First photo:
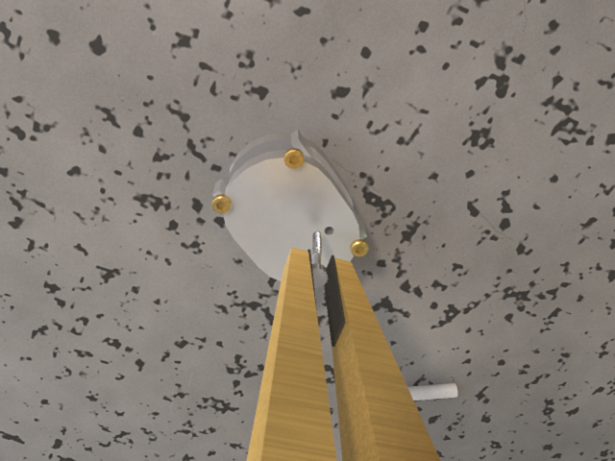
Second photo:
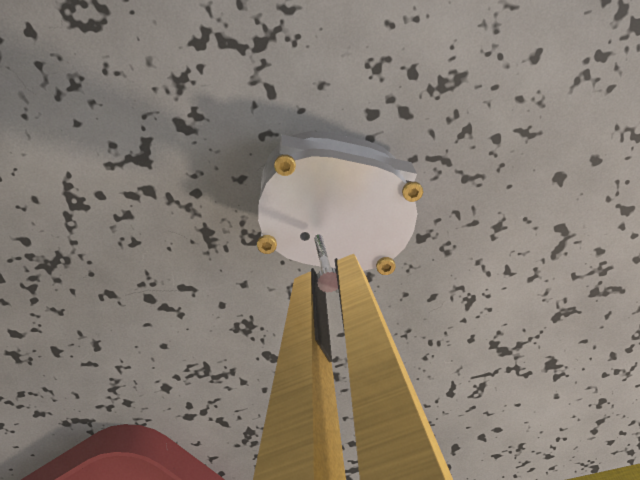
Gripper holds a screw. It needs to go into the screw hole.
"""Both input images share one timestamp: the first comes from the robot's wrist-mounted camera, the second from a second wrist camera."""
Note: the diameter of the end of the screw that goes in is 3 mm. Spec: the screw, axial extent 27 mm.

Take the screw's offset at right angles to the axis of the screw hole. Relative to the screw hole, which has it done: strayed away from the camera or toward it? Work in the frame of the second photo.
toward
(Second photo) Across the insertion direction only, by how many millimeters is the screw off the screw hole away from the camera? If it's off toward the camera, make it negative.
-2 mm
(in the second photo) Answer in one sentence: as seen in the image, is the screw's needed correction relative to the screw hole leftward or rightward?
Its needed correction is leftward.
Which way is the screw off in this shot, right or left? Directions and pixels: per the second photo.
It's off to the right.
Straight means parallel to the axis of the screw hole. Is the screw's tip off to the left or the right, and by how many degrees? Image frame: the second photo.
The left, 4°
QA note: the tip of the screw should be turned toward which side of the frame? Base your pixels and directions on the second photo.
Right
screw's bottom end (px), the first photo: (317, 234)
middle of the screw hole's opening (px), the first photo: (329, 230)
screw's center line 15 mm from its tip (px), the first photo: (316, 256)
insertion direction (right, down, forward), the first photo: [-0.05, -0.50, 0.87]
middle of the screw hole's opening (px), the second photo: (305, 236)
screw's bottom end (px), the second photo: (318, 237)
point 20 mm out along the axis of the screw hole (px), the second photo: (306, 268)
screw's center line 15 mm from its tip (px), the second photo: (324, 260)
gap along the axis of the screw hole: 5 mm
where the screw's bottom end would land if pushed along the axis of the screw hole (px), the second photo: (317, 231)
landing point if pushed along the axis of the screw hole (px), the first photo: (316, 227)
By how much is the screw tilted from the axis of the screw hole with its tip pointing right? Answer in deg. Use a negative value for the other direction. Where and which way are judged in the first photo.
4
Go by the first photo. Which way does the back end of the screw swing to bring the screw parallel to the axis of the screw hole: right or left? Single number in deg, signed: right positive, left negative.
4
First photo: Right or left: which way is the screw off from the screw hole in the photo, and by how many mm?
Left, 4 mm
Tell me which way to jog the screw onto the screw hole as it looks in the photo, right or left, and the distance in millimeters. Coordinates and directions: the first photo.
Right, 4 millimeters
